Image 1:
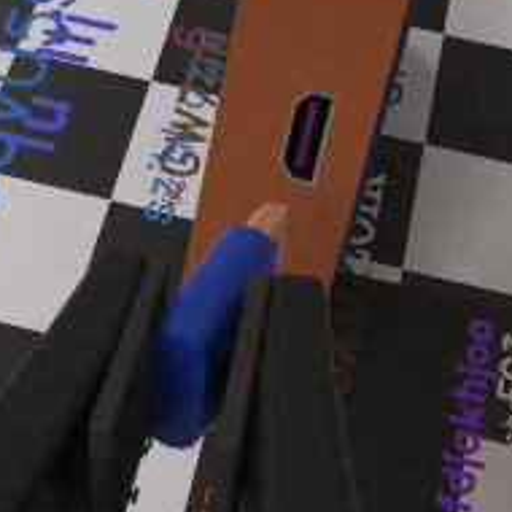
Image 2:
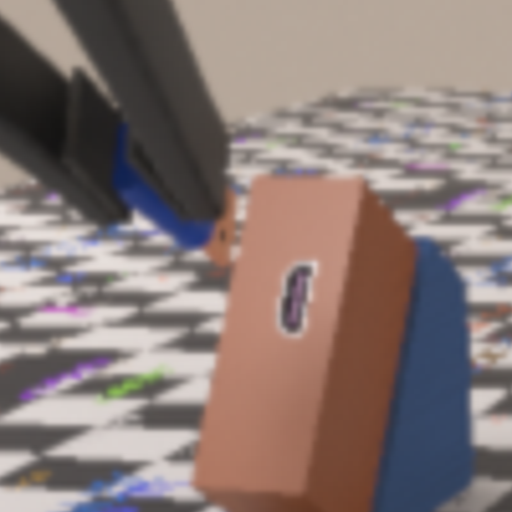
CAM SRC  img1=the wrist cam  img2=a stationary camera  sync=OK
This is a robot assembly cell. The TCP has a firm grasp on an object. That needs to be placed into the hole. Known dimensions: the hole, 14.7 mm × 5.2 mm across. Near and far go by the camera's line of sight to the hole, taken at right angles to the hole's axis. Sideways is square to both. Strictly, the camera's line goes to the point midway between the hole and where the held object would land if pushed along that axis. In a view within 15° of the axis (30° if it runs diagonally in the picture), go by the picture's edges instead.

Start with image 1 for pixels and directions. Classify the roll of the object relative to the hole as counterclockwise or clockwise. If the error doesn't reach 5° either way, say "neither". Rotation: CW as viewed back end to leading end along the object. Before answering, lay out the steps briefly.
Across its leading end, its midline runs from [250, 246] to [283, 254]
Matched to the hole, that would run from [250, 244] to [283, 256]
So it's rolled about 7° counterclockwise
Final answer: counterclockwise

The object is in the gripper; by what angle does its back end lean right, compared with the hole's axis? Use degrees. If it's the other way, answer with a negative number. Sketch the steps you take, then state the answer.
Leading end at [267, 250]
30 mm back along its center line: [183, 380]
If it were straight, that would be at [217, 394]
The difference has a component of 37.1 px left
At about 9.61 px/mm, that's 37.1 / 9.61 = 3.9 mm
Its back end leans asin(3.9 / 30) = 7° that way, so its leading end points right
Final answer: -7

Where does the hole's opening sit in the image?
[305, 137]

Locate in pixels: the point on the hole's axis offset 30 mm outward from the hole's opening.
[273, 230]

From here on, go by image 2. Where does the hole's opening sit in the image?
[294, 298]

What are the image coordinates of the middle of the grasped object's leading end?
[225, 231]

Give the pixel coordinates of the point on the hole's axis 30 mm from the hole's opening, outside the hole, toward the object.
[234, 236]

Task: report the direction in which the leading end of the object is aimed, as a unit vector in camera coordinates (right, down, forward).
[0.39, 0.32, 0.86]

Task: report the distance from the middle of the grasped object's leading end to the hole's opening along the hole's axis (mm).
34.0

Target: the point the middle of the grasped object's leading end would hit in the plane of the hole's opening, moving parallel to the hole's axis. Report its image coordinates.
[294, 301]

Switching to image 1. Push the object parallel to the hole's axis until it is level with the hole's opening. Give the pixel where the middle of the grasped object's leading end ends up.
[304, 141]

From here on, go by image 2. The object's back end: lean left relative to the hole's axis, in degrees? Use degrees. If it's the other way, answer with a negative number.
4
